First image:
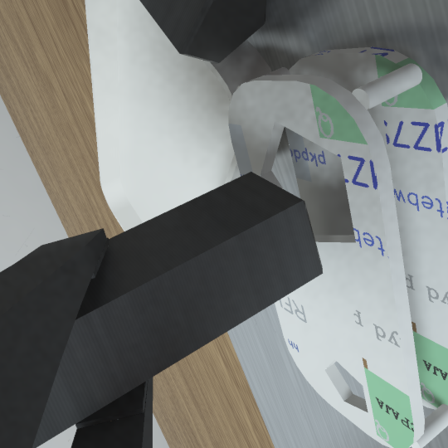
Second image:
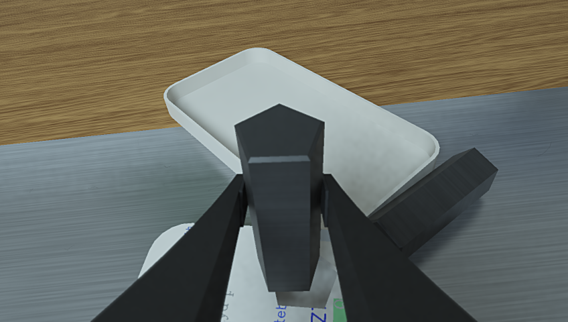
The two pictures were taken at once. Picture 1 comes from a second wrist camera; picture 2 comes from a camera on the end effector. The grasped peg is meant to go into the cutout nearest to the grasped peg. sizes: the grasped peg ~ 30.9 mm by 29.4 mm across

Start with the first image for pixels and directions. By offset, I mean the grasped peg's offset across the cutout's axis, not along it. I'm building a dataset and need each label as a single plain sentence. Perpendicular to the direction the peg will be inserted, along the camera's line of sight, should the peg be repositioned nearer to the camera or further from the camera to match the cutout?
It should be repositioned nearer to the camera.
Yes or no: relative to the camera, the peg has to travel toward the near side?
Yes
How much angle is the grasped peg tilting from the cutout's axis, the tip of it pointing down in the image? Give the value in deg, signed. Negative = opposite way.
1.1
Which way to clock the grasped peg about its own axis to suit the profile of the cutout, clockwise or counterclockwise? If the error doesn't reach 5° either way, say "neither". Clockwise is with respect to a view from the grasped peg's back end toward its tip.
clockwise
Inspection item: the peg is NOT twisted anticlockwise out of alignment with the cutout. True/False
False
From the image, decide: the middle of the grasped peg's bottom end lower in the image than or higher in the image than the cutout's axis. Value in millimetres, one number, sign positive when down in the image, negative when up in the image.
5.7
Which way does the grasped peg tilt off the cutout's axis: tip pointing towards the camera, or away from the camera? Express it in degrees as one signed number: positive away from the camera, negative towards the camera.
1.4
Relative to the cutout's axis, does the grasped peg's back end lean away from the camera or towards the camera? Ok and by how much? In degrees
towards, 1.4°
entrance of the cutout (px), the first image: [304, 188]
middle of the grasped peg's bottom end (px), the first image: [282, 226]
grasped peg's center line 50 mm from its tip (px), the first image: [107, 320]
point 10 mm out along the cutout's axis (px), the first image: [273, 205]
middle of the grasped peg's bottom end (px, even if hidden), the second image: [288, 267]
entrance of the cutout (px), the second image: [303, 277]
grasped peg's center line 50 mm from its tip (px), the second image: [284, 203]
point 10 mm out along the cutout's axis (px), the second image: [302, 267]
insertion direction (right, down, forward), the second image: [0.07, 0.71, 0.70]
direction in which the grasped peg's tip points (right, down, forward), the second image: [0.04, 0.70, 0.71]
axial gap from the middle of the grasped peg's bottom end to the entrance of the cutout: 8.9 mm
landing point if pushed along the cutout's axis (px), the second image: [289, 276]
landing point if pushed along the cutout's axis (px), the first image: [308, 211]
